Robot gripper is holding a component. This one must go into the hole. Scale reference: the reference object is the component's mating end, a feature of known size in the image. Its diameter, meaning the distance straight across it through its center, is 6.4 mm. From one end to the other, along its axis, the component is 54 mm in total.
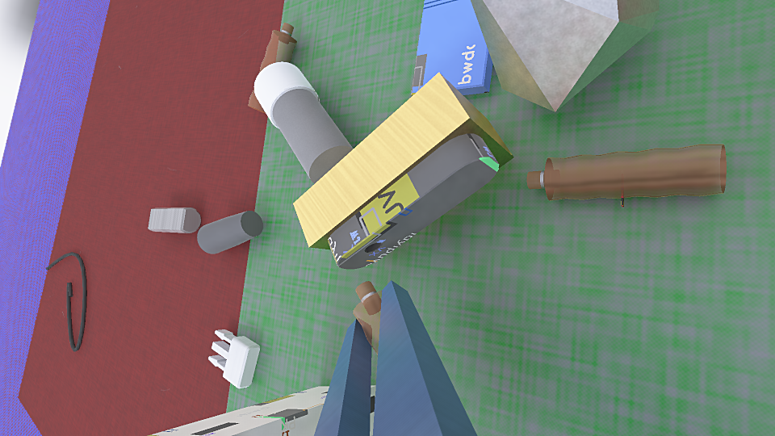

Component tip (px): (363, 286)
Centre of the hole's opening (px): (373, 247)
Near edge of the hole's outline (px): (372, 244)
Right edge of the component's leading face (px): (370, 281)
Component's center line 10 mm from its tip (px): (376, 309)
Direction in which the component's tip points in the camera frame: [-0.49, -0.73, 0.47]
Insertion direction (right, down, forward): [-0.39, -0.82, 0.42]
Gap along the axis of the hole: 12 mm
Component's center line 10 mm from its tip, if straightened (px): (373, 311)
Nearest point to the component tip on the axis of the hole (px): (386, 276)
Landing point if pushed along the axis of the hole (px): (351, 256)

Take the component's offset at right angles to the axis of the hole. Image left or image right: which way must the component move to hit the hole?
Image right

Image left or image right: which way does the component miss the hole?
Image left

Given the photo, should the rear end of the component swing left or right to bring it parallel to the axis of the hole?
Left

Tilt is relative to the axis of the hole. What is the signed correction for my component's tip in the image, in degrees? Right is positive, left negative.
7°
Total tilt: 8 degrees
